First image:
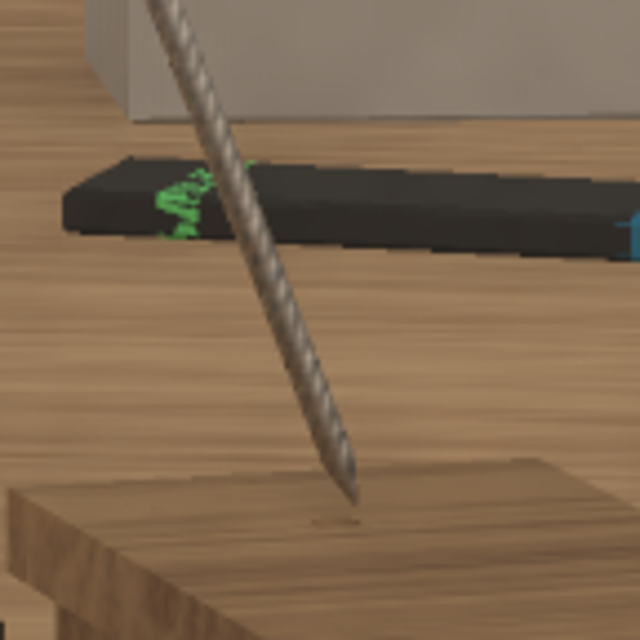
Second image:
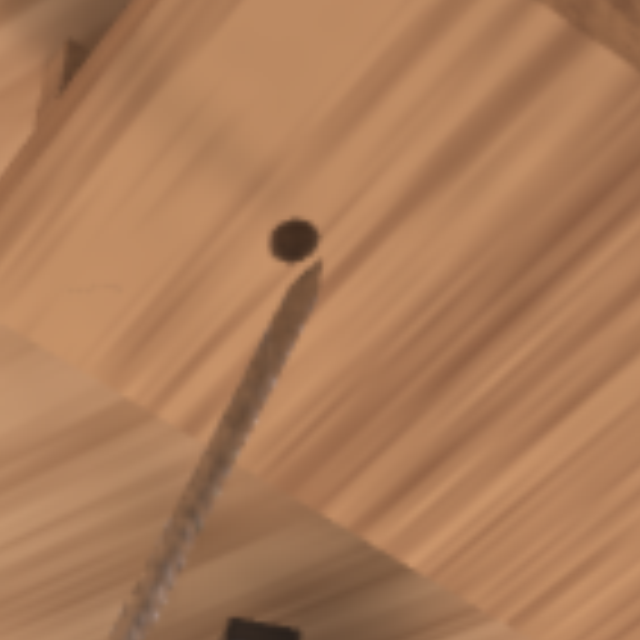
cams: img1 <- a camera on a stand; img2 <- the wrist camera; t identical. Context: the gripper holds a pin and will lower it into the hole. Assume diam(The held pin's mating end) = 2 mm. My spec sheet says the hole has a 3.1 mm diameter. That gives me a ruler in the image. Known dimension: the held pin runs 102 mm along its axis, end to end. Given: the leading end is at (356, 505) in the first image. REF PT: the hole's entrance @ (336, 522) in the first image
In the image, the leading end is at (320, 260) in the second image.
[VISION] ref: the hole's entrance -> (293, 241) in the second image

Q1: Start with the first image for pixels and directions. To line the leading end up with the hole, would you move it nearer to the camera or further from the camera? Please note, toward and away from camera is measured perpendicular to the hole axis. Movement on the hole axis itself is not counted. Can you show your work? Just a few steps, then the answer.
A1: The first image: leading end at (356, 505), hole at (336, 522)
The second image: leading end at (320, 260), hole at (293, 241)
Let g be the gap along the axis, d the offset away from the first image's camera, and s the offset to the right in the first image
s ≈ 1.1 mm
In the first image it looks 1.0 mm out along the axis: 0.98 g + 0.19 d = 1.0
In the second image it looks 1.2 mm out along the axis: 0.55 g - 0.7 d - 0.46 s = 1.2
Solving: g = 1.3 mm, d = -1.4 mm
So: Further
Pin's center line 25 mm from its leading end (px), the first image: (207, 116)
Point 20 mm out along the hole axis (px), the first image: (339, 192)
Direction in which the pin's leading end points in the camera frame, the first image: [0.35, 0.92, 0.17]
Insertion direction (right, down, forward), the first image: [-0.01, 0.98, 0.19]
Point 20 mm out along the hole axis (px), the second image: (277, 441)
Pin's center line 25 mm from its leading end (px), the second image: (164, 563)
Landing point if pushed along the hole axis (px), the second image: (321, 247)
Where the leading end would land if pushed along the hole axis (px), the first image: (355, 527)
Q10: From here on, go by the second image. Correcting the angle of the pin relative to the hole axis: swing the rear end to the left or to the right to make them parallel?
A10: Right
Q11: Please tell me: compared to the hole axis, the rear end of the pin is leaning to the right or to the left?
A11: Left
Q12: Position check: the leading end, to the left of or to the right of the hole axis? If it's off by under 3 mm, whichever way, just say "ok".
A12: ok
